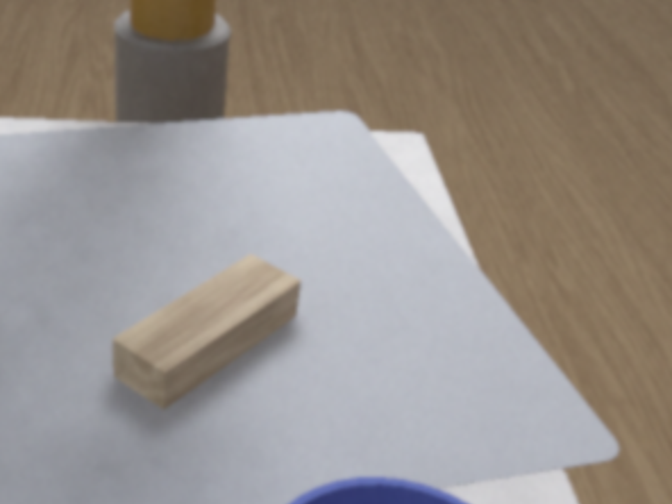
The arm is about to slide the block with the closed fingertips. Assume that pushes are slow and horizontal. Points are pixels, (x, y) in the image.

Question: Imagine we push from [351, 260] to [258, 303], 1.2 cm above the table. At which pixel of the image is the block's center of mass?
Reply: [210, 326]

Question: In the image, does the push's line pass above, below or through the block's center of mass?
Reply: Through it

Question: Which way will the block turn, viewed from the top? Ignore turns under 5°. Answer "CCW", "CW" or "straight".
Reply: straight
